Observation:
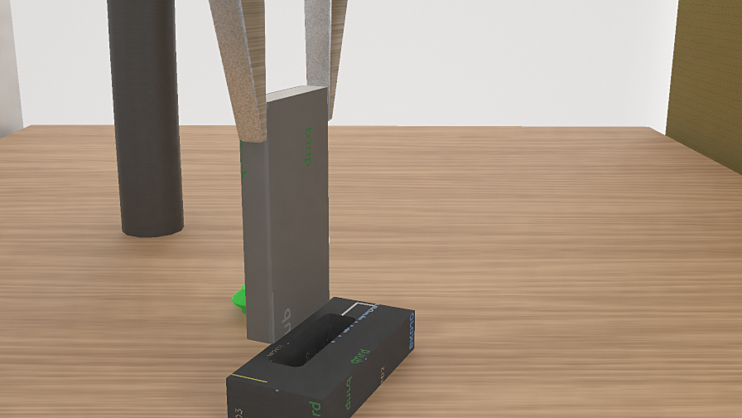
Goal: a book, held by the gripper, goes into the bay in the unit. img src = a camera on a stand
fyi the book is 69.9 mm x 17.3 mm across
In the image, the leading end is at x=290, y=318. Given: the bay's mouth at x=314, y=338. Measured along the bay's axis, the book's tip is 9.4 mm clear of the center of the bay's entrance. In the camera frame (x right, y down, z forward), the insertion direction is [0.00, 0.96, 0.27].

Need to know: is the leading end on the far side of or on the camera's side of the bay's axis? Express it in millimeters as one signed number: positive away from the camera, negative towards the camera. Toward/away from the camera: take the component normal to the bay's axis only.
7.5

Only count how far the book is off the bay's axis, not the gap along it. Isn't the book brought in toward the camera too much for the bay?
No

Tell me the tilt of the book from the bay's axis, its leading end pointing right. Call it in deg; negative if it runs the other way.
0

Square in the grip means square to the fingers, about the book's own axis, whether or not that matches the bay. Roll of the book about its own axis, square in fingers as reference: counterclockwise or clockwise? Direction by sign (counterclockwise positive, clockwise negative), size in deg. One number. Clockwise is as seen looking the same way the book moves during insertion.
0

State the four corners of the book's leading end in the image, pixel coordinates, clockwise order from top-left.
x=245, y=338, x=305, y=296, x=330, y=300, x=272, y=344

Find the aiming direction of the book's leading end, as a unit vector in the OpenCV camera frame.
[0.00, 0.96, 0.27]

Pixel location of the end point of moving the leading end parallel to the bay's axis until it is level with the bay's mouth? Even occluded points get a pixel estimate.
x=290, y=333

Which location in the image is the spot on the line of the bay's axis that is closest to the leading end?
x=314, y=323
